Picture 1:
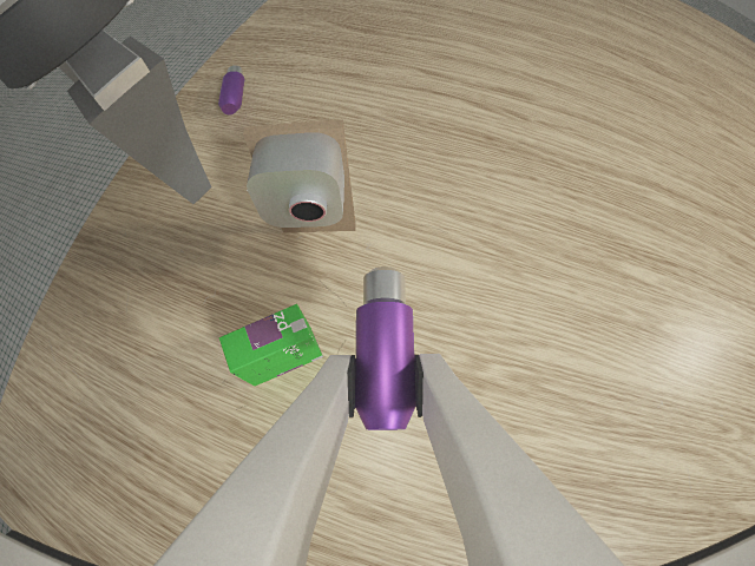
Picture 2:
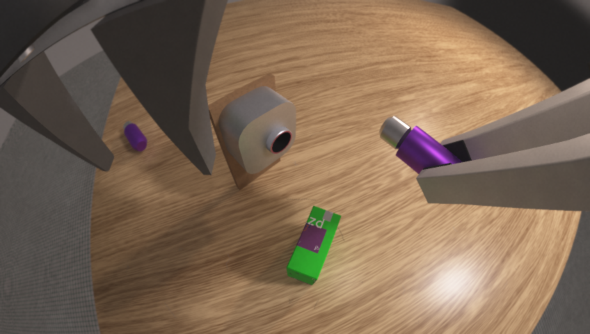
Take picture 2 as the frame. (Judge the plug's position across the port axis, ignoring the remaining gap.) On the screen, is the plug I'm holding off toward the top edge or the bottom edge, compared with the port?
top

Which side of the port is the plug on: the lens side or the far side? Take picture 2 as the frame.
the far side
